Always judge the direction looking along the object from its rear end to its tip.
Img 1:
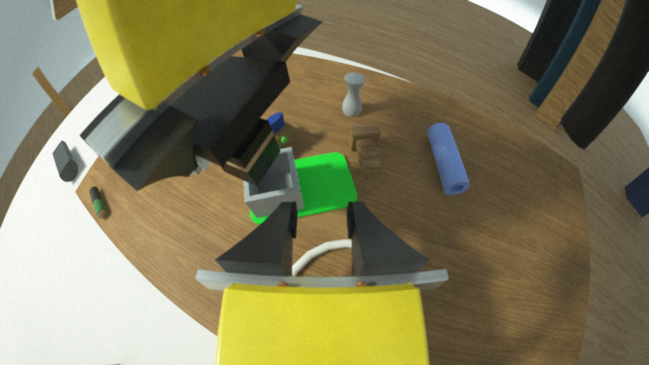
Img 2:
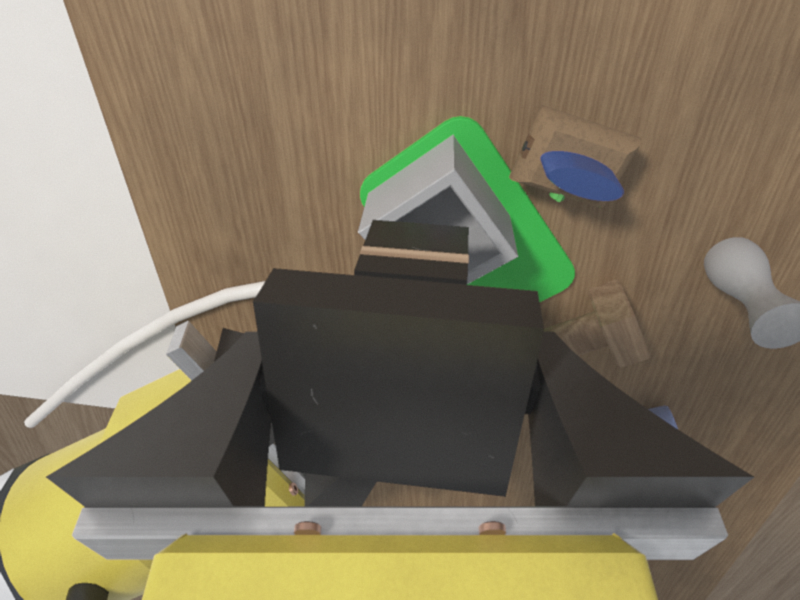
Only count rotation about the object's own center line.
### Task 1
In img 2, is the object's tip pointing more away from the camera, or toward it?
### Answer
away
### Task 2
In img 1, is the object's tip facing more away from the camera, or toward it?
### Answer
away
